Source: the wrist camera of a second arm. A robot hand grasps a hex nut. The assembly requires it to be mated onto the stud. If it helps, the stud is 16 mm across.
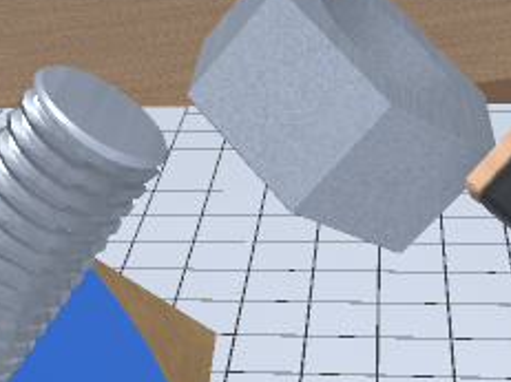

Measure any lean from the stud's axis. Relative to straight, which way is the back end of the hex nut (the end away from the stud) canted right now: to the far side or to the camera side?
Camera side
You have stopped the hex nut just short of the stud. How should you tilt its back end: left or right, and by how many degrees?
Left, 4°
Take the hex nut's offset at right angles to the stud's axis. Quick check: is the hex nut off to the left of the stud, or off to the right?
It's off to the right.
